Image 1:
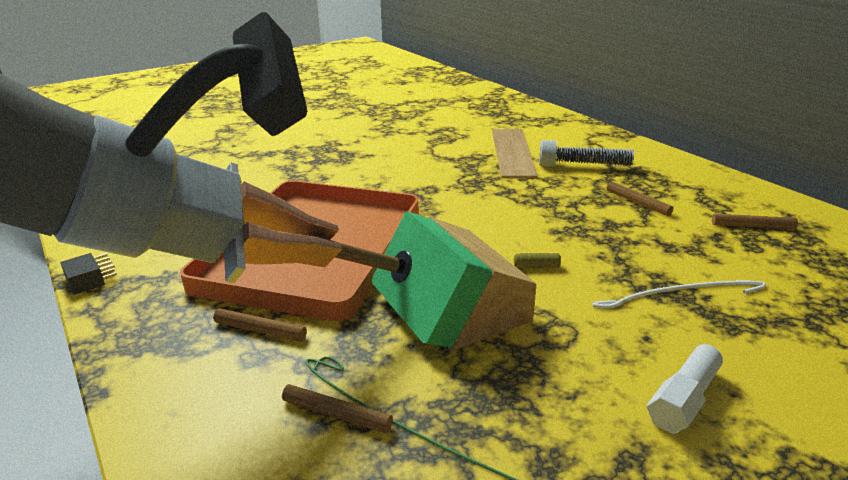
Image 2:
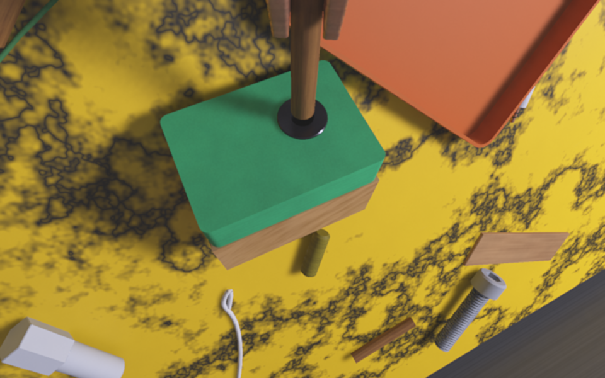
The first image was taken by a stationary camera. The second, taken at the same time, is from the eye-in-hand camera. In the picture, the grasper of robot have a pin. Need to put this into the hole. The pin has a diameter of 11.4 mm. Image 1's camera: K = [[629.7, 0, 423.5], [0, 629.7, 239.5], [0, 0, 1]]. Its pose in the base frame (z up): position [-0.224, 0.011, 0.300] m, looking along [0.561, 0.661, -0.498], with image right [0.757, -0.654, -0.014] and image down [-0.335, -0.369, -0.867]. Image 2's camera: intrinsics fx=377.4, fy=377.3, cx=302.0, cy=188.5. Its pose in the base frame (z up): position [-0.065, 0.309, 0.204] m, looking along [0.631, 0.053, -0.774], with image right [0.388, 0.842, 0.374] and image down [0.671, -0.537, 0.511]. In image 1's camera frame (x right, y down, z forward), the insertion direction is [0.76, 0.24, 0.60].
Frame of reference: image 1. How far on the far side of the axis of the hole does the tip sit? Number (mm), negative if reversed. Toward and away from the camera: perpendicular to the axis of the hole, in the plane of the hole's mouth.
0
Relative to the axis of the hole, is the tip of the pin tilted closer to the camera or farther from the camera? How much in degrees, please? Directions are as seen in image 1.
0 degrees
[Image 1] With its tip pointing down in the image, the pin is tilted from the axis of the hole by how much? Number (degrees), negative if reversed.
0
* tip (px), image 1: (394, 264)
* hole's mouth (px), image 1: (400, 266)
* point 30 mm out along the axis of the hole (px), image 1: (368, 257)
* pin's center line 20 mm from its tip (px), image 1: (373, 259)
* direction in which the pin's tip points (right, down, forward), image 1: [0.77, 0.23, 0.60]
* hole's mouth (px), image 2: (302, 116)
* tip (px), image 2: (302, 109)
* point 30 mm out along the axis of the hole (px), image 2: (304, 76)
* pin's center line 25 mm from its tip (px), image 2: (304, 74)
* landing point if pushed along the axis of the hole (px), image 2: (302, 116)
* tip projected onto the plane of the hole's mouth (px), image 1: (400, 266)
